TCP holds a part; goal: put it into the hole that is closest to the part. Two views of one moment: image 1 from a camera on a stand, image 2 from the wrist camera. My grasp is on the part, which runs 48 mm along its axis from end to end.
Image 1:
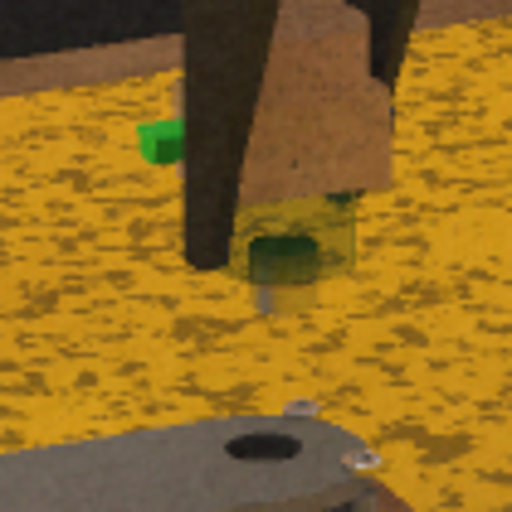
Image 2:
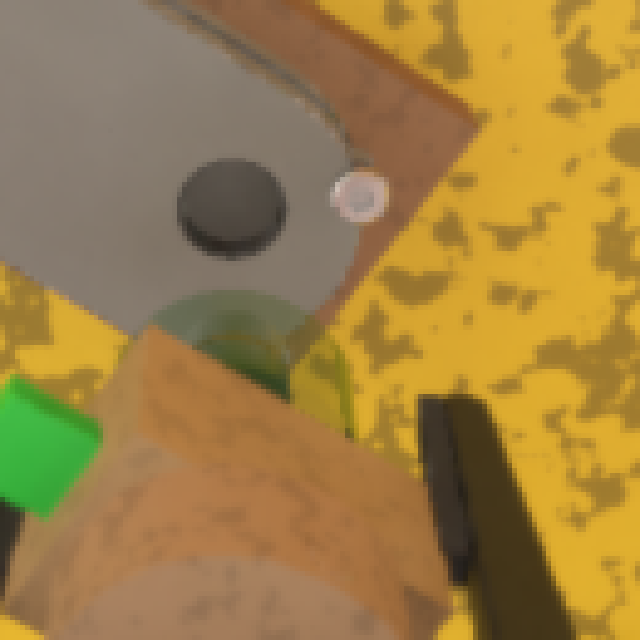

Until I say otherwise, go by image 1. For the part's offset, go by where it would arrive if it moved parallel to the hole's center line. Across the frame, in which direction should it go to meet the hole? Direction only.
left
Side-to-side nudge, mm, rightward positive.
-4 mm
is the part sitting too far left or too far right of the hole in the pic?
too far right
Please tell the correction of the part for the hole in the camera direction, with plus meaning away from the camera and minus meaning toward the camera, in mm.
+2 mm
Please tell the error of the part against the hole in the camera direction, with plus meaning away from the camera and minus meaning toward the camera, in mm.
-2 mm
